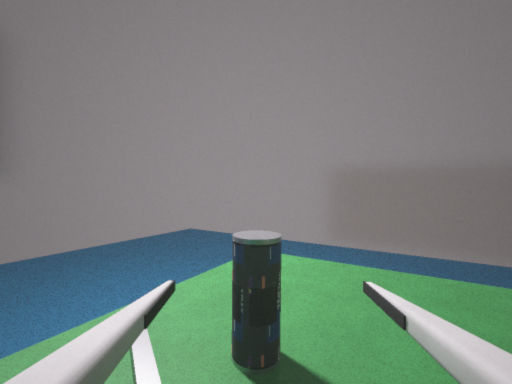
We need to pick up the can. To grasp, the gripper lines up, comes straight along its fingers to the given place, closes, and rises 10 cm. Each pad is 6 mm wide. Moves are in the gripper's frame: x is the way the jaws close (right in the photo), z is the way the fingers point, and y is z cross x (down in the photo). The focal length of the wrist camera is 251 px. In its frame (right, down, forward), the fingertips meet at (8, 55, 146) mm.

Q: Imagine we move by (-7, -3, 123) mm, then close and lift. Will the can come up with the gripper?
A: Yes
